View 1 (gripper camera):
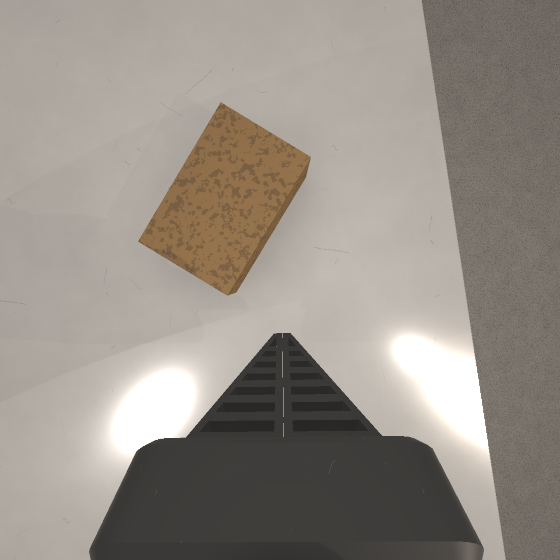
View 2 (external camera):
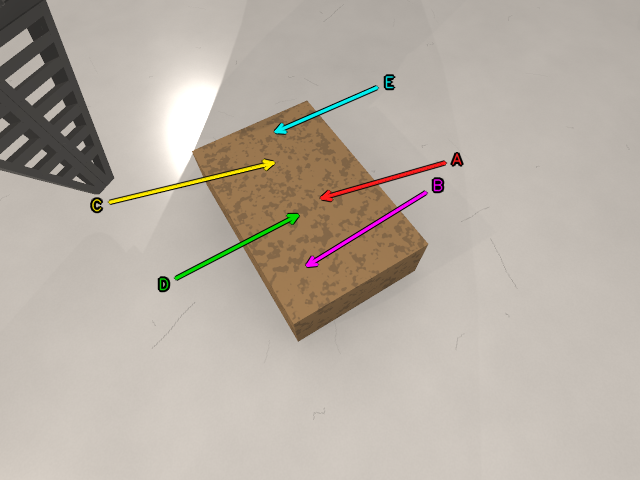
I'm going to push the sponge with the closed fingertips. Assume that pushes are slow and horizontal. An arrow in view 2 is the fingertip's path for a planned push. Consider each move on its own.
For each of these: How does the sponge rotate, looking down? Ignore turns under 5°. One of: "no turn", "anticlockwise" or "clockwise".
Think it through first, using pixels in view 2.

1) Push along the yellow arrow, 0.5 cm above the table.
Center of mass: (302, 210)
Path: (110, 202) to (272, 163)
Looking along the push, its line passes 4.1 cm left of the center of mass.
Pushing on the left turns it clockwise.
Answer: clockwise

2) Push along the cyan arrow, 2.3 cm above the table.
Center of mass: (302, 210)
Path: (376, 87) to (276, 131)
Looking along the push, its line passes 4.4 cm right of the center of mass.
Pushing on the right turns it counterclockwise.
Answer: anticlockwise
